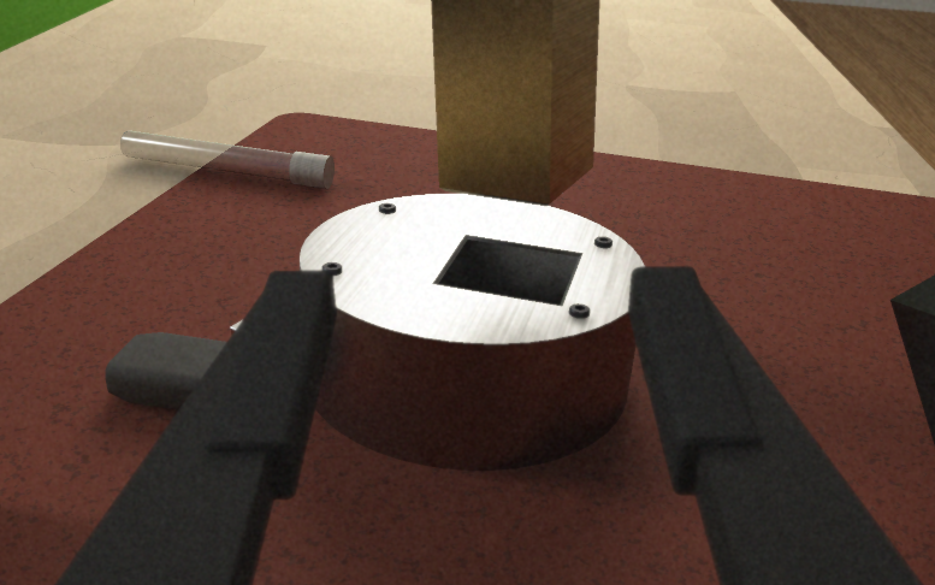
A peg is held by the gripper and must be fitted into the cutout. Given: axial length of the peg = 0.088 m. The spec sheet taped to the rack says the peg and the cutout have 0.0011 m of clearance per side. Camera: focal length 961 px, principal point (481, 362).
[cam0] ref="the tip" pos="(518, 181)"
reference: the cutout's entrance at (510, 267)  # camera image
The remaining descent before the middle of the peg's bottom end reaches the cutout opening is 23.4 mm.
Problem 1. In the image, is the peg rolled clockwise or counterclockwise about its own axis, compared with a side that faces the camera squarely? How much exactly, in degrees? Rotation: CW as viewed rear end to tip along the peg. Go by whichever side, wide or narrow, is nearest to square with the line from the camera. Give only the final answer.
clockwise, 24°

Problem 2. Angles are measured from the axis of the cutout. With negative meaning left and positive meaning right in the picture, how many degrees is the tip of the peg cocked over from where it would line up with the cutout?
5°

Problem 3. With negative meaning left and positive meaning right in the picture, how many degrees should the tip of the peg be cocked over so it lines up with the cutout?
-5°

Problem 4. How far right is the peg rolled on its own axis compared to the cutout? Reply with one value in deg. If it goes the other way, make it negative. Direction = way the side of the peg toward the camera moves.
-12

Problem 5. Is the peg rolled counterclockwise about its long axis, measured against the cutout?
no
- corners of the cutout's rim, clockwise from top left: (467, 236), (579, 253), (559, 304), (436, 283)
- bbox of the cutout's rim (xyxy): [436, 236, 579, 304]
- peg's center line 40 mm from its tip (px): (517, 20)
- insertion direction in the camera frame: [-0.06, 0.86, 0.51]
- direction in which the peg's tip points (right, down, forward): [0.02, 0.87, 0.50]
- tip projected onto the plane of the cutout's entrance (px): (510, 263)
